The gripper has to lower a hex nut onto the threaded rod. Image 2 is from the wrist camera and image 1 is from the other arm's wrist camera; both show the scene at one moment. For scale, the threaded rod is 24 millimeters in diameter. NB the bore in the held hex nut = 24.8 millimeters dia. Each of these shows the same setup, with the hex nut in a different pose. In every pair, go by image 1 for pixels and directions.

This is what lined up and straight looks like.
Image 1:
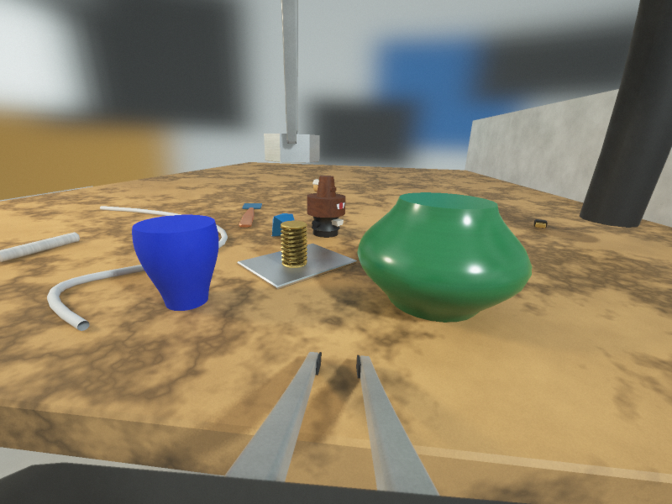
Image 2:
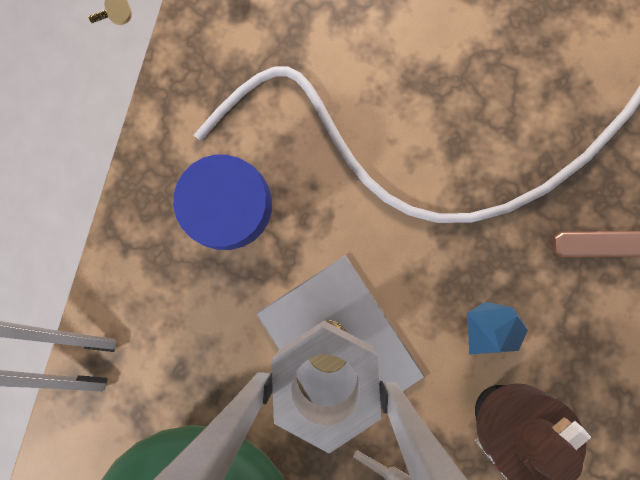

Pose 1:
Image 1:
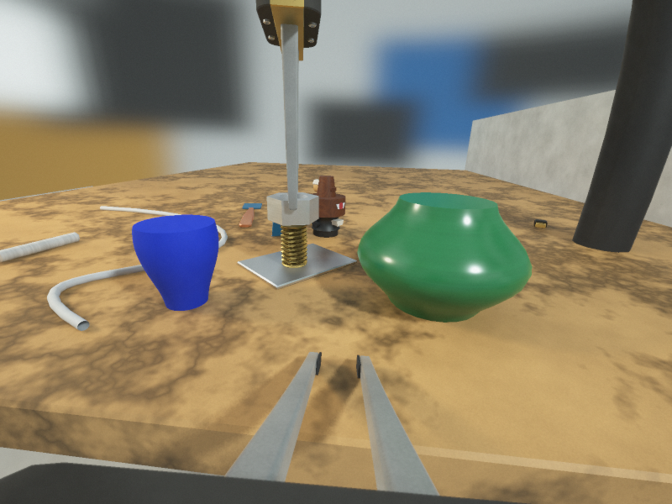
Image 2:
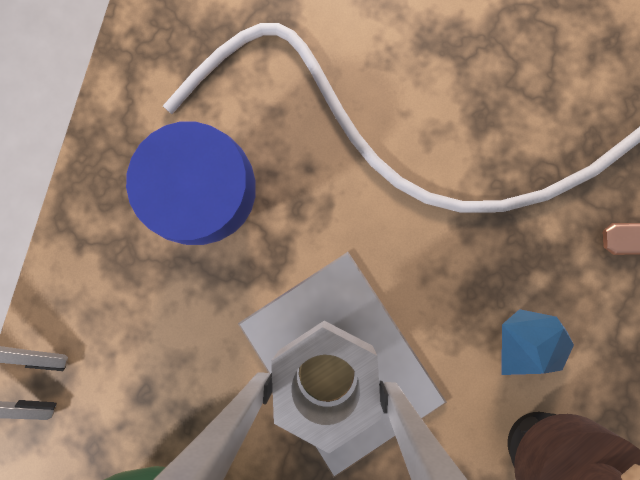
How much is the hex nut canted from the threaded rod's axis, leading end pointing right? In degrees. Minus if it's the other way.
0
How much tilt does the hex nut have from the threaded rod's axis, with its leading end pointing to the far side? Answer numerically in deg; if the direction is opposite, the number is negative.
0
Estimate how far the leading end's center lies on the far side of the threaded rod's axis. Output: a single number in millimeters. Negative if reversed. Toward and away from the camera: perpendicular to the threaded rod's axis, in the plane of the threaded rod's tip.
0
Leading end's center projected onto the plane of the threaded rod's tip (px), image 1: (293, 223)

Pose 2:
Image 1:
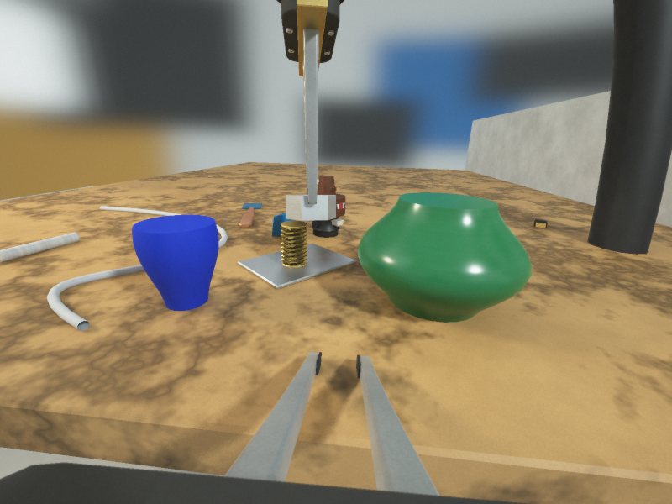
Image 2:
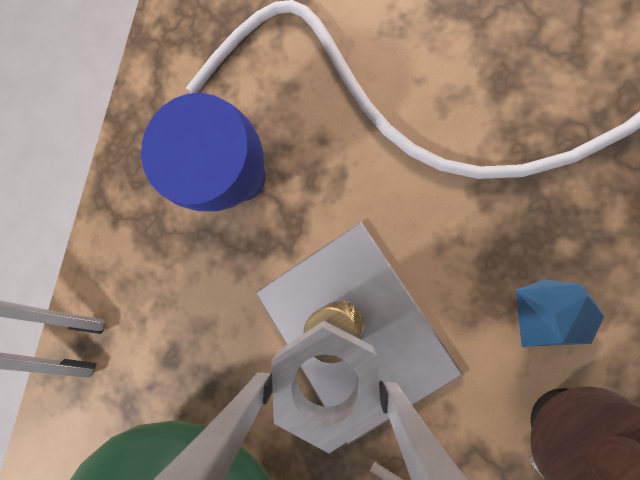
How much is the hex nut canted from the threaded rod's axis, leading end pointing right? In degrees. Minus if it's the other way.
1
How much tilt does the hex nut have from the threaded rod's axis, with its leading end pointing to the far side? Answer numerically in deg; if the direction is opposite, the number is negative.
-8
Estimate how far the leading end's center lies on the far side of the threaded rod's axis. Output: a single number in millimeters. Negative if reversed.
1
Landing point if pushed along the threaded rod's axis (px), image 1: (311, 223)

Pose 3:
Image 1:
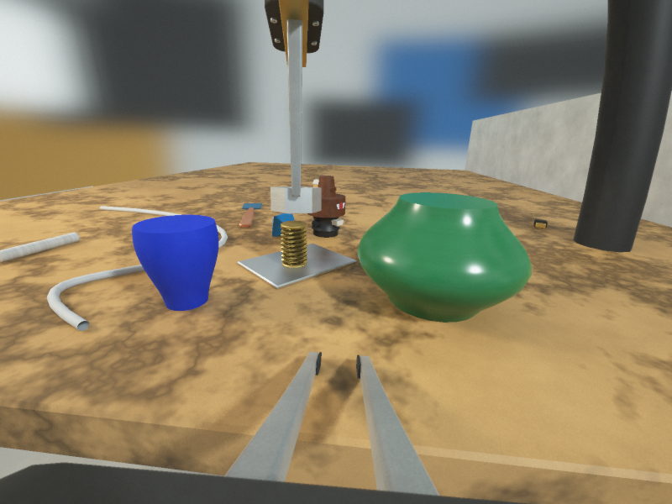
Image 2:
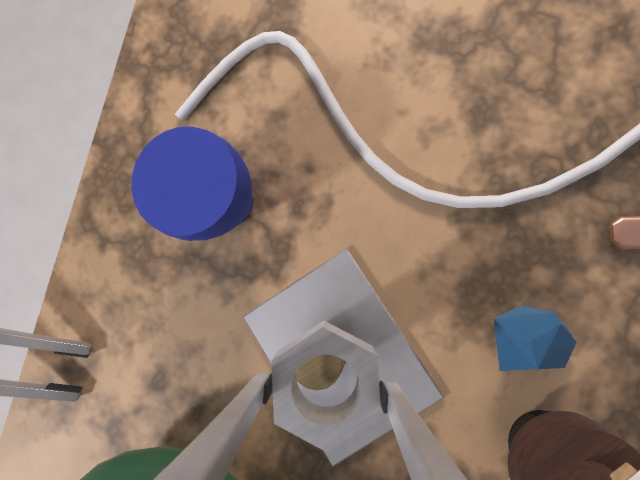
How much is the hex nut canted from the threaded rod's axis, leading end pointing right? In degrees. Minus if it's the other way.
0
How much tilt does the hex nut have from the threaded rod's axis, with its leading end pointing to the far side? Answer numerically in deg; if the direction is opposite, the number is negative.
-6
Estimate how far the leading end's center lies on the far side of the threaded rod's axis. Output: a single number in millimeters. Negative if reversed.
6
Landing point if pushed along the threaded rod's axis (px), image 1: (296, 221)

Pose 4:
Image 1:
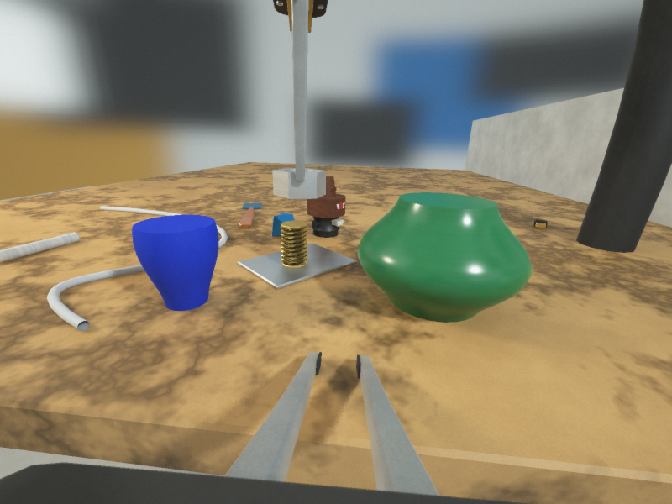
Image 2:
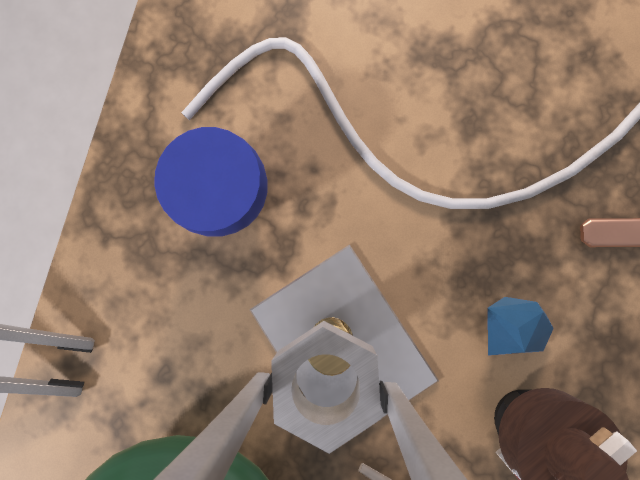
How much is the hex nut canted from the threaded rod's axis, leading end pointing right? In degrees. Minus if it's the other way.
0
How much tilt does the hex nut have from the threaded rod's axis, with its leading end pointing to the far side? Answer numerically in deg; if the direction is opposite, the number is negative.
0
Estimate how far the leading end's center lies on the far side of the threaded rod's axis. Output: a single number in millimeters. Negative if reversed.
-1
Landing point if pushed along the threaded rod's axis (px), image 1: (300, 223)
